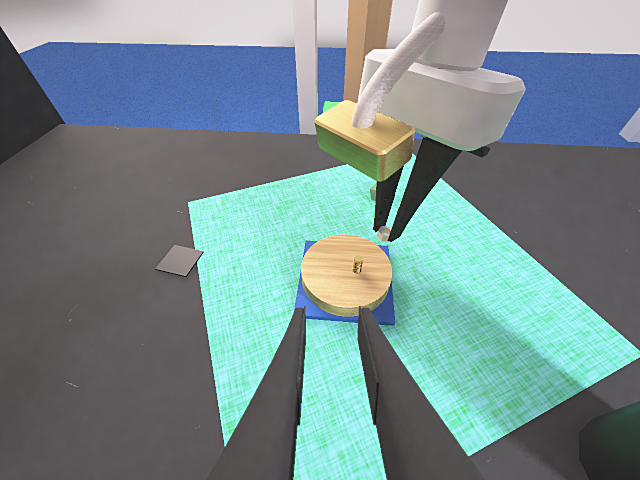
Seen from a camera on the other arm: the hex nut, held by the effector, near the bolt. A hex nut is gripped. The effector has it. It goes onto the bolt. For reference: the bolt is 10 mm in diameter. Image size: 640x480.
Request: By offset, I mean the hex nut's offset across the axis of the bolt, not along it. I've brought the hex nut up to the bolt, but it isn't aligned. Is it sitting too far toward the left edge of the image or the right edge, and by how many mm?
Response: The right edge, 23.4 mm

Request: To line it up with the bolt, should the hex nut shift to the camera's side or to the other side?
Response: the camera's side
